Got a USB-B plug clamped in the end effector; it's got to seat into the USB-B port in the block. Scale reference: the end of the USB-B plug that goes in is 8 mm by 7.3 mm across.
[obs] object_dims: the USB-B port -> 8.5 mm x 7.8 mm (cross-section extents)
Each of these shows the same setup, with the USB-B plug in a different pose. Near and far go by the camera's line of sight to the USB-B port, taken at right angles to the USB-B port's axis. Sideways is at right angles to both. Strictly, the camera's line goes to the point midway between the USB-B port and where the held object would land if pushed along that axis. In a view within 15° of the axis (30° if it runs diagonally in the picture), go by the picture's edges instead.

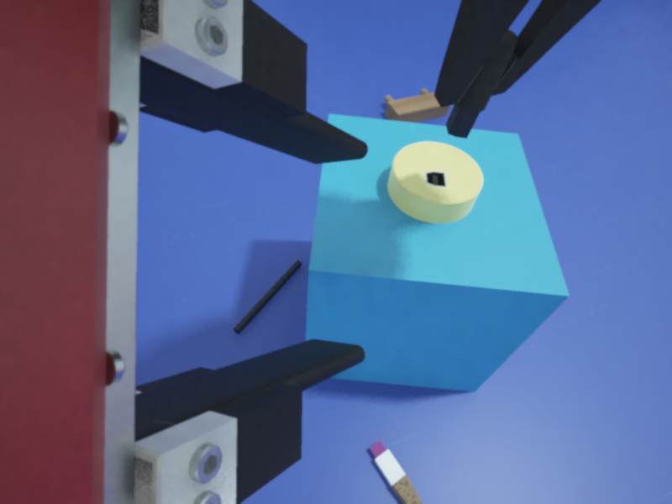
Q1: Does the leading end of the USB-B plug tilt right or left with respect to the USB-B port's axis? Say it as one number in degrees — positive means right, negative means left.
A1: -4
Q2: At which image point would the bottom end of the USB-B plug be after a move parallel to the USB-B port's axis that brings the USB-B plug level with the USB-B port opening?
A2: [435, 185]

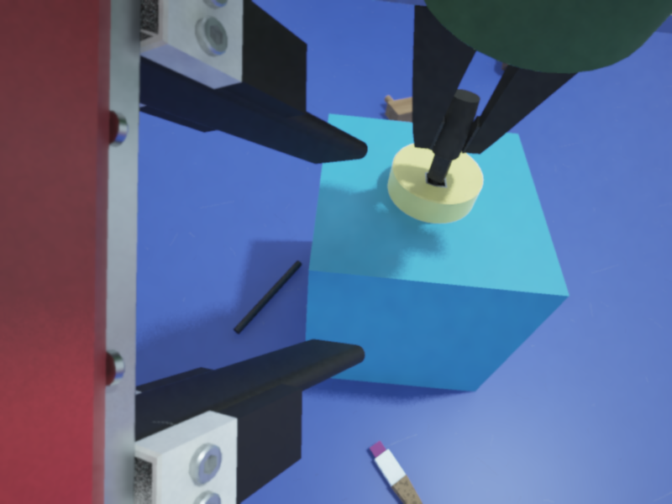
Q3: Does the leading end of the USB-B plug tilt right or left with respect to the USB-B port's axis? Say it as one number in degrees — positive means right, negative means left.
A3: 0
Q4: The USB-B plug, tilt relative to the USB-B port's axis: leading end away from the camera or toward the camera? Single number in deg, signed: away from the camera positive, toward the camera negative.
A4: -8
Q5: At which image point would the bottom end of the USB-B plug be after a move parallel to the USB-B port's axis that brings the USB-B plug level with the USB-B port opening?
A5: [435, 178]

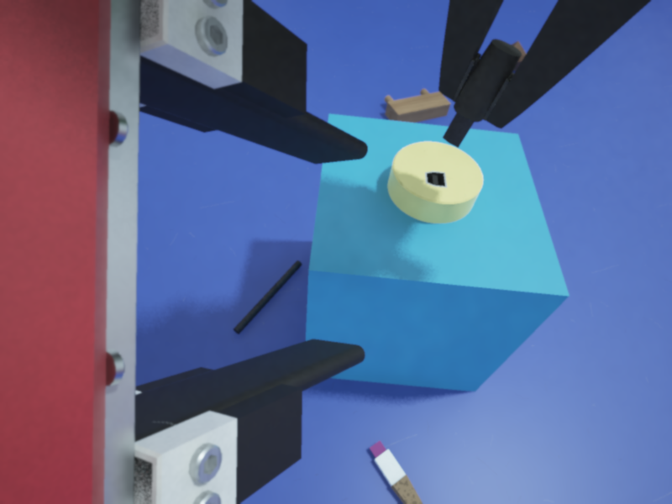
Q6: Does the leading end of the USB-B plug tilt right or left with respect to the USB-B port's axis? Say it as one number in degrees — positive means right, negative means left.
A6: -10
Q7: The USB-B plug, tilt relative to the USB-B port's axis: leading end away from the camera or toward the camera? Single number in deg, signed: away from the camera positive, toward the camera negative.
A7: -8
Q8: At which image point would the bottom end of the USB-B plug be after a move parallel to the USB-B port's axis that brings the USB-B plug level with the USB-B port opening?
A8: [436, 182]

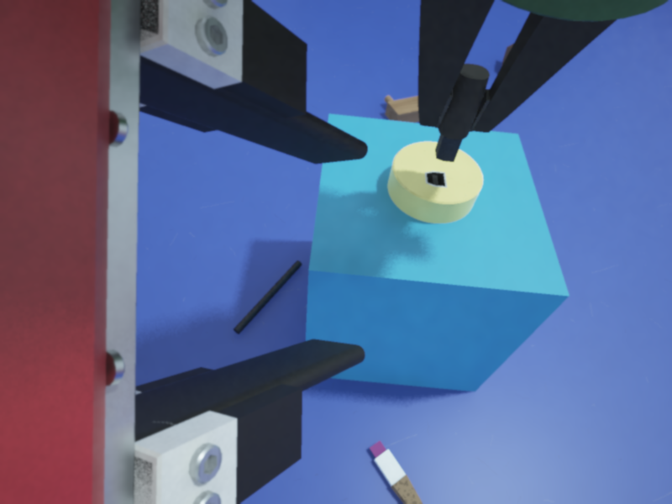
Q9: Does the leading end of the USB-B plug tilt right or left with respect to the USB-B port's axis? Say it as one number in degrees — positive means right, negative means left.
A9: 0
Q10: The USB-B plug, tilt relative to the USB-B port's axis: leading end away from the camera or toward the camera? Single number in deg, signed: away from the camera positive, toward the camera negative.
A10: 0
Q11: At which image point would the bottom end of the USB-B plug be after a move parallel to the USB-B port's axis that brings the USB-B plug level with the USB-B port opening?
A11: [435, 178]

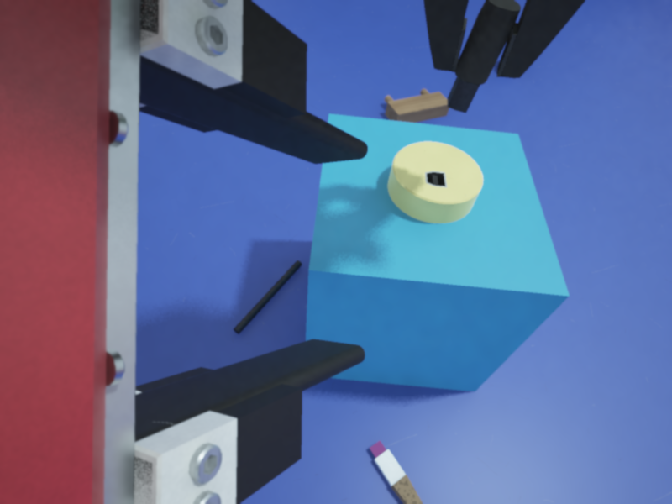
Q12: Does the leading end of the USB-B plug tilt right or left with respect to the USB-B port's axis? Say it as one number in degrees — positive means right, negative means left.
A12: -6
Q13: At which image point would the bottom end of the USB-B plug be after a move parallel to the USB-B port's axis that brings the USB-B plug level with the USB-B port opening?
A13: [432, 173]

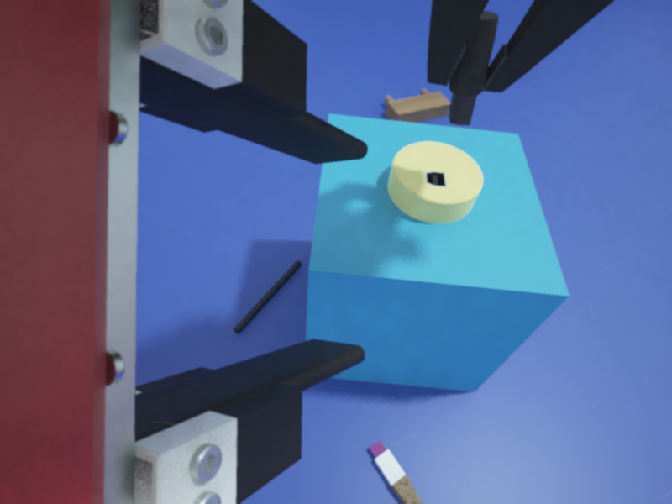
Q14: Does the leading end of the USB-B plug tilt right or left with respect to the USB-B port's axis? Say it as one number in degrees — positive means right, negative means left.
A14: 7
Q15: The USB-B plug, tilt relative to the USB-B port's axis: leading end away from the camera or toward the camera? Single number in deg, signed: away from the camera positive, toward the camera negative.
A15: -6
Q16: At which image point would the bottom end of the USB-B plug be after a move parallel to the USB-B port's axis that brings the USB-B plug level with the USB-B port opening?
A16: [438, 176]

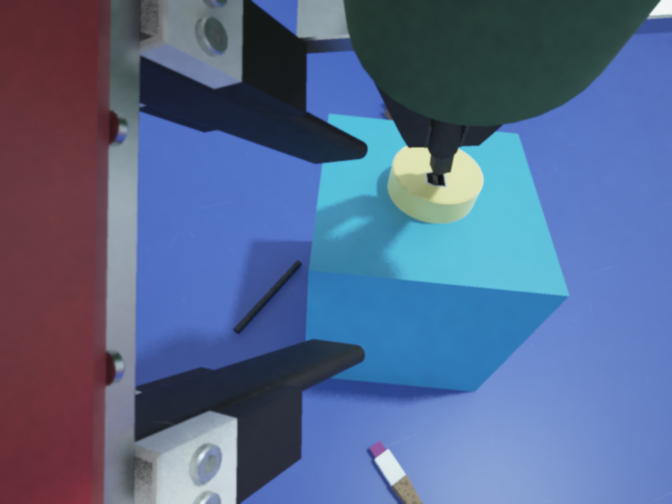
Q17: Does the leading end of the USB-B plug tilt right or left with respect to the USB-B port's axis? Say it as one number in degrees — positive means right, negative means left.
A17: 7
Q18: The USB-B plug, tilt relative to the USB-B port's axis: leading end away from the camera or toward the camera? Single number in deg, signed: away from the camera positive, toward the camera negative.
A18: 13
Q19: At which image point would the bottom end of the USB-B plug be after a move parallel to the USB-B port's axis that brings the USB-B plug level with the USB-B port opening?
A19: [435, 178]

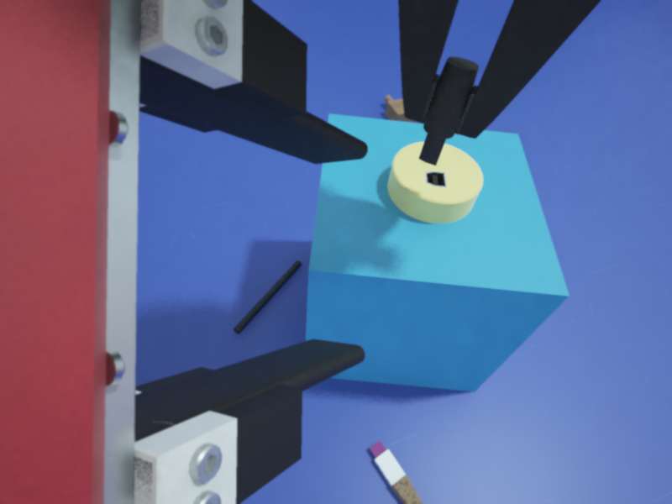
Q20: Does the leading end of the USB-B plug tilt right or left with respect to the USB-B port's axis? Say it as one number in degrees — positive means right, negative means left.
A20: -2
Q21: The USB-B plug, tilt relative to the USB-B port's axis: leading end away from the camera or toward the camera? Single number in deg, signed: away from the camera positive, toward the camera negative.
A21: -9
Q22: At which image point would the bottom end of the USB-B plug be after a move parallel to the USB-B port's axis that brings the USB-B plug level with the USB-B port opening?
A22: [418, 191]
